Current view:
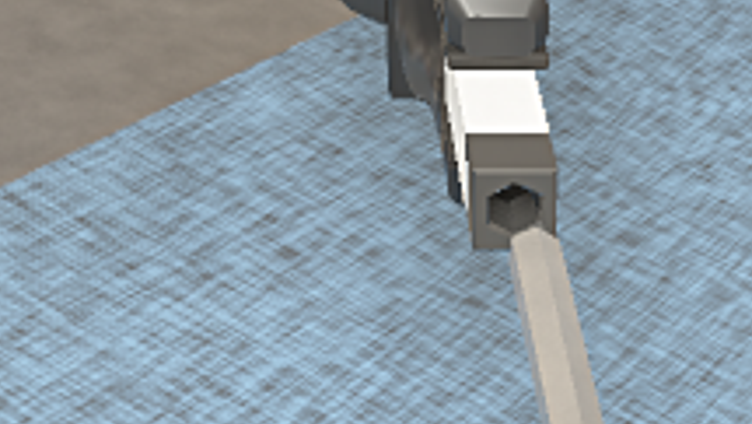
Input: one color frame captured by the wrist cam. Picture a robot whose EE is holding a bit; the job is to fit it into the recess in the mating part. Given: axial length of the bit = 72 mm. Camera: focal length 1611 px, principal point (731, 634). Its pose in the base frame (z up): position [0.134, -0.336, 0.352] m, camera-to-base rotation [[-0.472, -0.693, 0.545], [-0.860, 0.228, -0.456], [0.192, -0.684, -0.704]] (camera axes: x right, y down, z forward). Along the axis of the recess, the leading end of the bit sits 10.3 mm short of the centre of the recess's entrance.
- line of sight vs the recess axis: 32.5°
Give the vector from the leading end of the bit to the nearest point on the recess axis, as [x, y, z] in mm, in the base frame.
[0.2, 0.8, -1.5]
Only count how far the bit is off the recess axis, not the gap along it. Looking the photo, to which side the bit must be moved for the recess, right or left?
Left
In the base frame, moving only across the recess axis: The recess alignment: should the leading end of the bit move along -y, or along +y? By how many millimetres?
+y, 1 mm
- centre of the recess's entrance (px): (515, 211)
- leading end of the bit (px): (533, 248)
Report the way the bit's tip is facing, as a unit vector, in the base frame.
[0.96, -0.29, -0.01]
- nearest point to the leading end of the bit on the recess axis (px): (525, 259)
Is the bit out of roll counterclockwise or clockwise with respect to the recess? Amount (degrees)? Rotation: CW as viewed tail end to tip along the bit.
clockwise, 5.6°
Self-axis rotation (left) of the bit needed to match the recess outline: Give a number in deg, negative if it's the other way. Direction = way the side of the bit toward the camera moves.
5.6
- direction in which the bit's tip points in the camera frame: [-0.21, -0.72, 0.66]
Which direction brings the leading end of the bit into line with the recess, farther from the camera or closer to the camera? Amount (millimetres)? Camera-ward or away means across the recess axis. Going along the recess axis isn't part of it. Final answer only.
farther, 1 mm
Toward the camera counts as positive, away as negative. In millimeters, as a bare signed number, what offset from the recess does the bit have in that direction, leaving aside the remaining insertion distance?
1
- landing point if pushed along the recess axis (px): (523, 201)
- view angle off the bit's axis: 33.8°
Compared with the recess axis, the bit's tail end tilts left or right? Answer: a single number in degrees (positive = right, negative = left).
0.0
